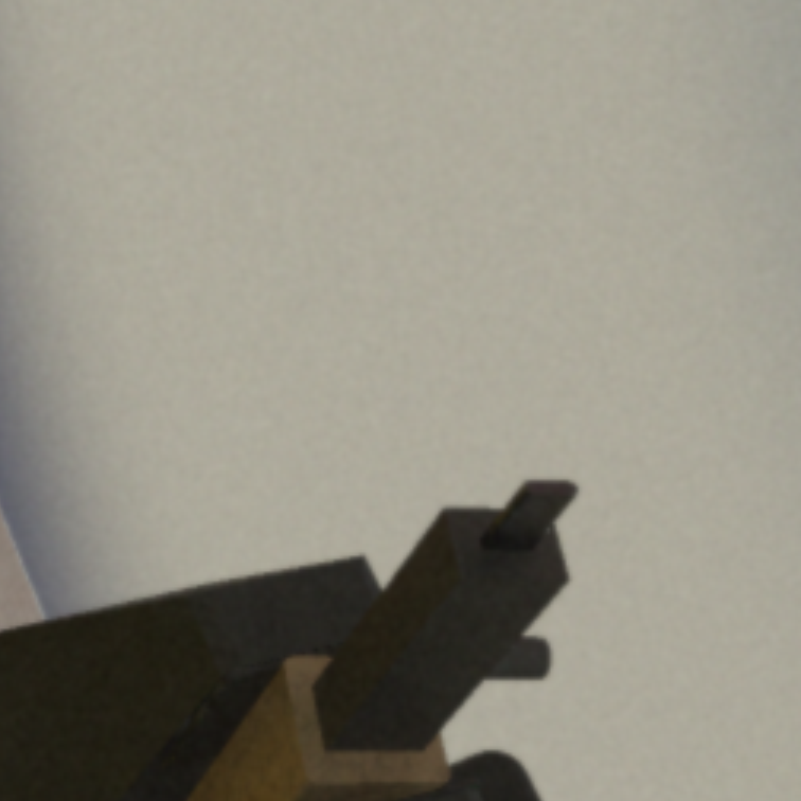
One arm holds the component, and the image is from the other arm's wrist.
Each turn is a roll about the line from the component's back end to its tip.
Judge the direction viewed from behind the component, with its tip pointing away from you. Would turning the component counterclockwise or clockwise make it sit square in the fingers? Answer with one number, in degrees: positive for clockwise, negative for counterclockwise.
15

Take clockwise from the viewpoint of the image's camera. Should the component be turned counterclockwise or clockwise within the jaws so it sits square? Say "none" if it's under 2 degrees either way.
counterclockwise
